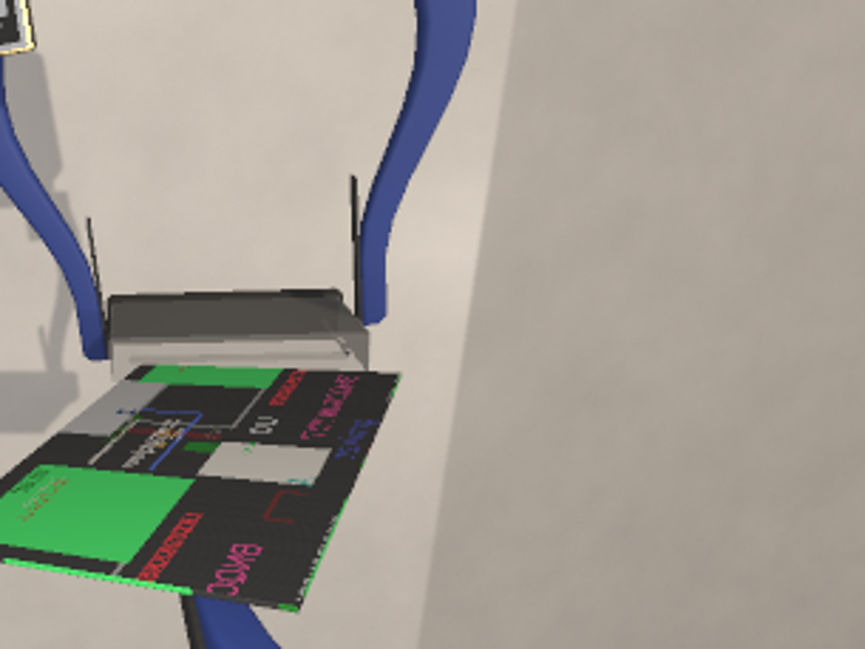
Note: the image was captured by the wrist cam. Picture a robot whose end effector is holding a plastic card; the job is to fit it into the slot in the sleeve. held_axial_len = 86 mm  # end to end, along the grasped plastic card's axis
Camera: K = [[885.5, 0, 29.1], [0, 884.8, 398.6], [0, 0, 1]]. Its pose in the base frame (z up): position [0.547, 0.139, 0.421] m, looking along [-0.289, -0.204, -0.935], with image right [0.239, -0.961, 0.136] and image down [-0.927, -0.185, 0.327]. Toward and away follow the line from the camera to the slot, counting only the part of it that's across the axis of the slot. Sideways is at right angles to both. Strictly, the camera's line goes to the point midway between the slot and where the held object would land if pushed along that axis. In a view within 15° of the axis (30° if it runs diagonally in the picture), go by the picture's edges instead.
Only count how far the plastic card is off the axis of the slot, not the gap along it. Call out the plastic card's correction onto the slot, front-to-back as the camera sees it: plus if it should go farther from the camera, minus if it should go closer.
+10 mm
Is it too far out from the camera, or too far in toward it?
Too far in toward the camera, 10 mm.
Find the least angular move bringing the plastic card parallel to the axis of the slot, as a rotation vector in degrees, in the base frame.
[22, 7, 0]
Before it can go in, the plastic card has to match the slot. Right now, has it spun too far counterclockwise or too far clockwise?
counterclockwise
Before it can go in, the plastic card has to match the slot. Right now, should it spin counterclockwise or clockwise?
clockwise
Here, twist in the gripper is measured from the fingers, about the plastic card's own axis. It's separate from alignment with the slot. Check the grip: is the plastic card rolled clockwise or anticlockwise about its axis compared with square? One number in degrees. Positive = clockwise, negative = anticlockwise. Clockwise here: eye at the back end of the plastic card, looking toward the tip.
-8
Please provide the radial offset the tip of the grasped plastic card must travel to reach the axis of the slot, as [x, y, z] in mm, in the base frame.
[-10.3, -3.1, -0.2]
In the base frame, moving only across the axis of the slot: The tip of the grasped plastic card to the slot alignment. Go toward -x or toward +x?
-x
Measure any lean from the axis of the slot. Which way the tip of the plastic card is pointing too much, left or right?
It points too much to the right.
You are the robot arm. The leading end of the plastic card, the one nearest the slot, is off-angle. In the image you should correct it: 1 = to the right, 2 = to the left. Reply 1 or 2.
2
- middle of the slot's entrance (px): (237, 357)
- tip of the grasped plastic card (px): (262, 369)
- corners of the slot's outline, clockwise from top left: (130, 356), (348, 351), (347, 359), (130, 363)
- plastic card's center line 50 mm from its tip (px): (181, 465)
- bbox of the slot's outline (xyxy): [130, 351, 348, 363]
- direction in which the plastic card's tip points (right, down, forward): [0.48, -0.34, 0.81]
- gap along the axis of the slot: 40 mm
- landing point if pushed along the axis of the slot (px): (239, 317)
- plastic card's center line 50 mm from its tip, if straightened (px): (309, 474)
